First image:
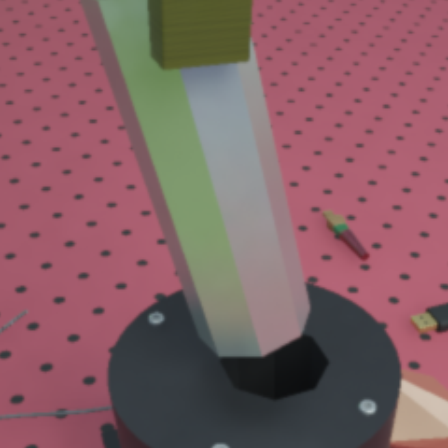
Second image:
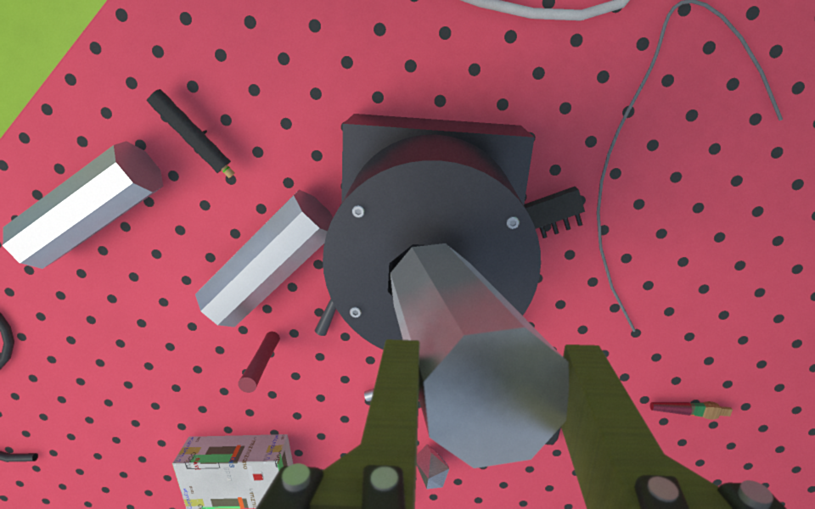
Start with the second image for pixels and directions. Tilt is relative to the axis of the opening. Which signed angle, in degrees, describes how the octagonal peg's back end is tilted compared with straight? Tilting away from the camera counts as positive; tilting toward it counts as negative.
-10°
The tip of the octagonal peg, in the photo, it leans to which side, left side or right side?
left
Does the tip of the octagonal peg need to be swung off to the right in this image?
Yes.
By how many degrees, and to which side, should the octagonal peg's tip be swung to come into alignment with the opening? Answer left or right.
9 degrees, right
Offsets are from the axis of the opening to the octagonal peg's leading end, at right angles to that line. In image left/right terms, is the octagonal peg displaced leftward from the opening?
No
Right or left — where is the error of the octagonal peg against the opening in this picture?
Right
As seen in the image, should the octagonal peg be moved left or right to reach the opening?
Left
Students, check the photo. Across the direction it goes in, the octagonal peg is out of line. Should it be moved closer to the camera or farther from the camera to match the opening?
Farther
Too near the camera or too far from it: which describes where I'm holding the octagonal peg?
Too near the camera.
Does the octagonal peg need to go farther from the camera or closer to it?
Farther from the camera, by 6.2 mm.
